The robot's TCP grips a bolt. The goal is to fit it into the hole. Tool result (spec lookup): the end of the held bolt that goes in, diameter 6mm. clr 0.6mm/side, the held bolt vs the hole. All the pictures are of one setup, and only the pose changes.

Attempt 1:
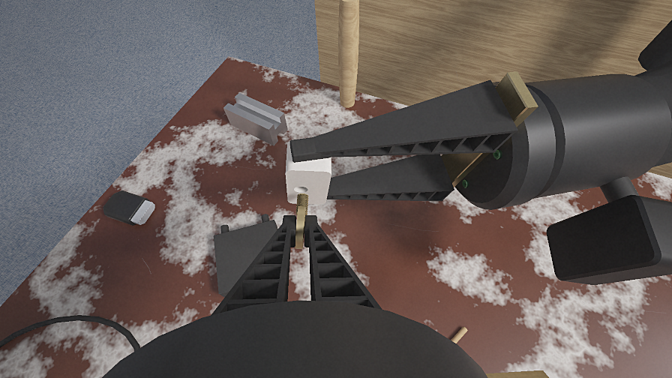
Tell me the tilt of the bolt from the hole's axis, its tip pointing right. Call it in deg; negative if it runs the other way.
2.1
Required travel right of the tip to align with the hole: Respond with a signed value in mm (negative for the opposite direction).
-1.1

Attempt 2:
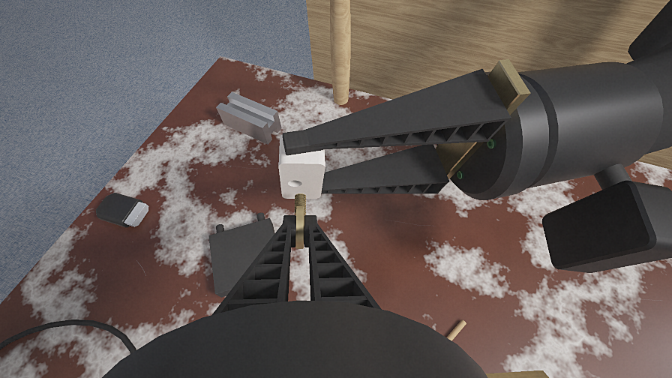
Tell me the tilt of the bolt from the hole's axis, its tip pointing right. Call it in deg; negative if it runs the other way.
0.0
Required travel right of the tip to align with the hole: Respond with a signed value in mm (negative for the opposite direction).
-2.8

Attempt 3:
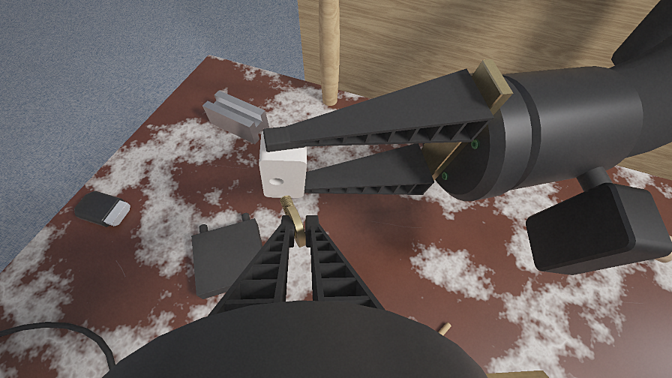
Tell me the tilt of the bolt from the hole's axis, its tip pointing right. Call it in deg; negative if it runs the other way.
-19.7
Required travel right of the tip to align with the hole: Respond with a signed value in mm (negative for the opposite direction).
-4.6

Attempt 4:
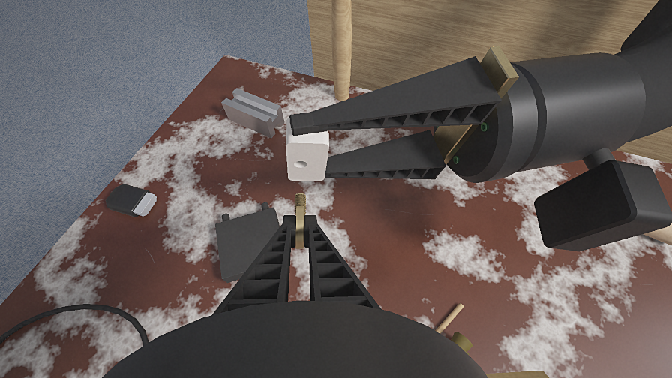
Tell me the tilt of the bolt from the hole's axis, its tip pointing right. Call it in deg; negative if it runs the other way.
0.0
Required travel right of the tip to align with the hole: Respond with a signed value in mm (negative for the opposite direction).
0.0

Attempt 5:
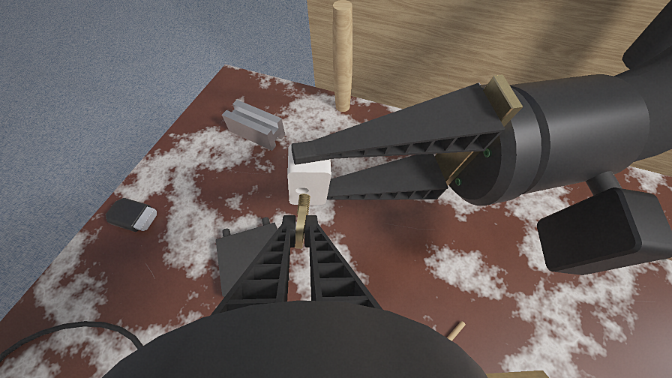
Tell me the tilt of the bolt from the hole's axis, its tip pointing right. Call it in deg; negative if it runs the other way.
6.0
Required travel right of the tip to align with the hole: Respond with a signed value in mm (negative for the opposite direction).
-1.4
